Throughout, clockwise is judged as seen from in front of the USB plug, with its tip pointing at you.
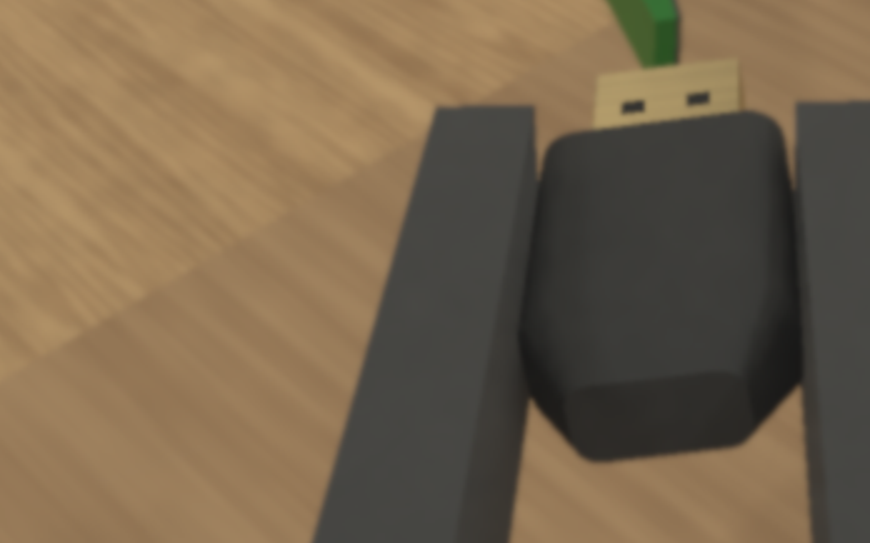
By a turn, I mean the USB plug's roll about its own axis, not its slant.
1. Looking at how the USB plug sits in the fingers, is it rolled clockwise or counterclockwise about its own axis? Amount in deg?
clockwise, 8°
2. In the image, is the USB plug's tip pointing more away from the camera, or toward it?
away
